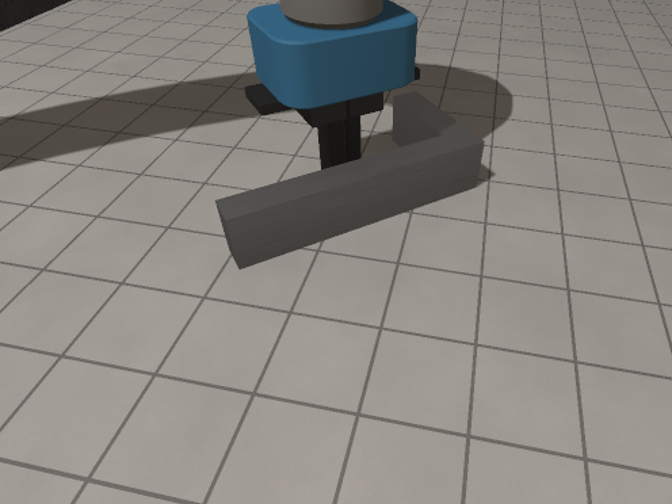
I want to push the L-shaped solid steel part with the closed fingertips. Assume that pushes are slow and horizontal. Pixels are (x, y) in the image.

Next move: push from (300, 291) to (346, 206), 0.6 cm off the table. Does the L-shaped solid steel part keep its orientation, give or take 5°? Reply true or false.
false
